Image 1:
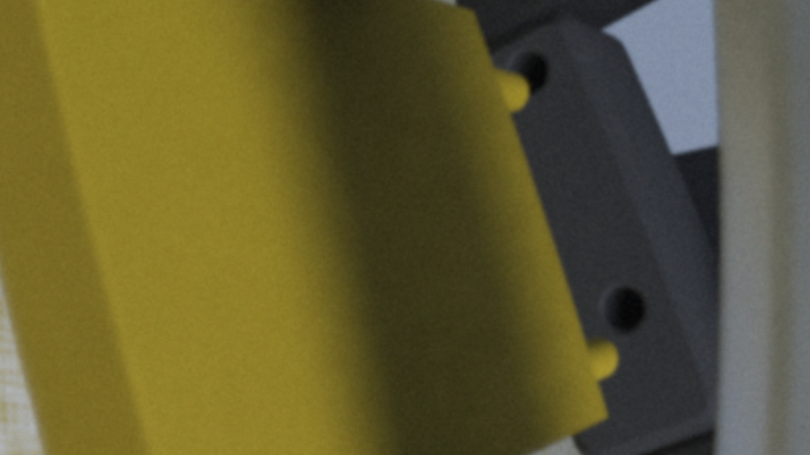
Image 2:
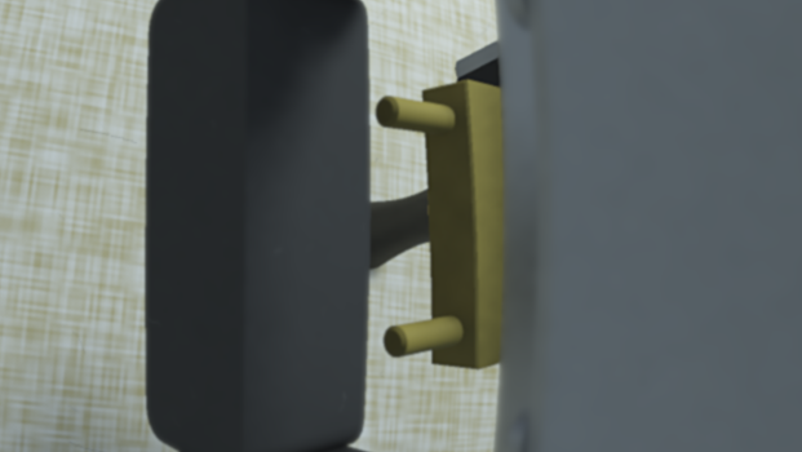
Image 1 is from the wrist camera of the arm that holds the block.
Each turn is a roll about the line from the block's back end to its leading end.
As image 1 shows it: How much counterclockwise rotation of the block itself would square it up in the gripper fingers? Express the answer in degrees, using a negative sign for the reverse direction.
-19
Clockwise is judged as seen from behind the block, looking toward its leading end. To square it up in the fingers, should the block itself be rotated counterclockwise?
No
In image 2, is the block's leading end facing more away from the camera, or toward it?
Toward
